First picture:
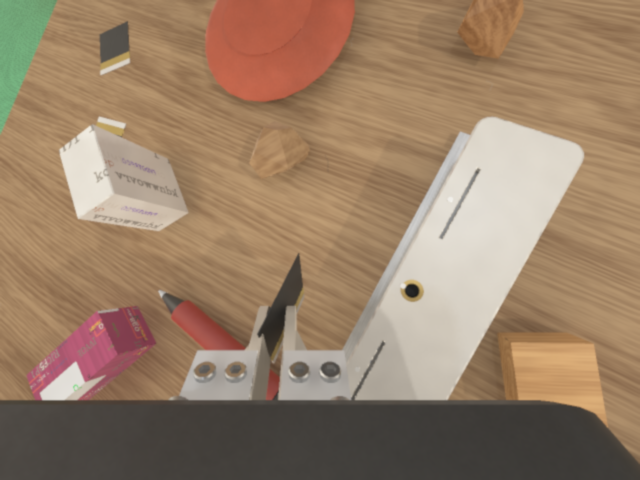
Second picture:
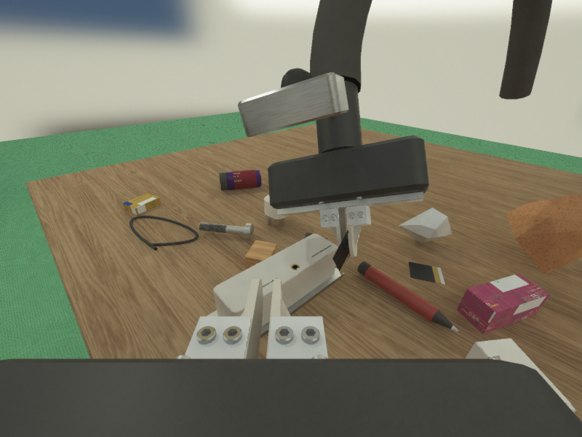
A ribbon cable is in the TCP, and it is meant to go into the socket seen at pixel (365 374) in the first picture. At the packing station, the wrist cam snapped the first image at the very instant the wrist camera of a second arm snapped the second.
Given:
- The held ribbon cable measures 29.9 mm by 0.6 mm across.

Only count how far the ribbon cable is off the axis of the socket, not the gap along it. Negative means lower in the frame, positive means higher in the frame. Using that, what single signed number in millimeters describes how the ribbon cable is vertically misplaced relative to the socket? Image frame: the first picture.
+18.0 mm

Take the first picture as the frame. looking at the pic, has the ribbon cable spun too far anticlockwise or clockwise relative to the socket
anticlockwise

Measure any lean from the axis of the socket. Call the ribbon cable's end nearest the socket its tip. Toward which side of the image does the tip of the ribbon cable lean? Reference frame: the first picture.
Left

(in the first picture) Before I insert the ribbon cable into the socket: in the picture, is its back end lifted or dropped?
Lifted

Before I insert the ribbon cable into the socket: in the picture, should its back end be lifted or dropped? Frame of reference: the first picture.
Dropped

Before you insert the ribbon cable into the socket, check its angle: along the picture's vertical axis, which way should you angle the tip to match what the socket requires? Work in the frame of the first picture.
Up

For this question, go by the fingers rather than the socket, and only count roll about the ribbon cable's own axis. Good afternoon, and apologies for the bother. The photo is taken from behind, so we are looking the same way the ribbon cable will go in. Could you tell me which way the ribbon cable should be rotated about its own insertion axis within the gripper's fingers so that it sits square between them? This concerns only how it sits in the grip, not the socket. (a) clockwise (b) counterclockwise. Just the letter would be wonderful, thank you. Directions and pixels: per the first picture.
b

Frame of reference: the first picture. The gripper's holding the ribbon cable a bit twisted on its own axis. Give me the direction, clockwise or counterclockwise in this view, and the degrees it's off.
Clockwise, 23°

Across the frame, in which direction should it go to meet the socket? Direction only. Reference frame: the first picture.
right

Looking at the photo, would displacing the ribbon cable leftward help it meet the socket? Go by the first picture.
No

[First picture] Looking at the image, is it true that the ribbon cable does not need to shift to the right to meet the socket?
No
